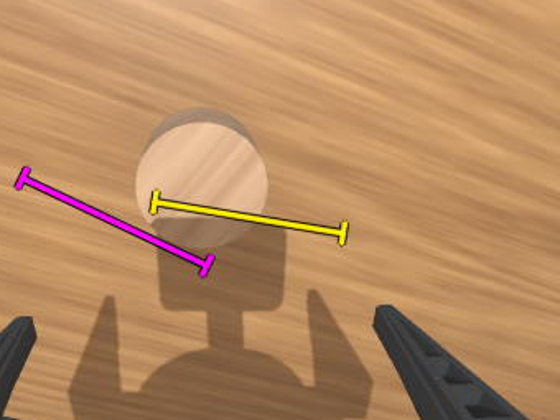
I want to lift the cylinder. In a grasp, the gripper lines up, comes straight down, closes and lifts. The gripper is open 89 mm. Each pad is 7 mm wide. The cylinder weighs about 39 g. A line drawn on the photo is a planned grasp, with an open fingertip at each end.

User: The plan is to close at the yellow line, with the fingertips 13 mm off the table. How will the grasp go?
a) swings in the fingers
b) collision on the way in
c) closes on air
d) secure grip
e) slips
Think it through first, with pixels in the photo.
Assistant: Open fingertips: (154, 202) and (343, 233)
Way in: a finger hits the cylinder at (149, 223).
Answer: b
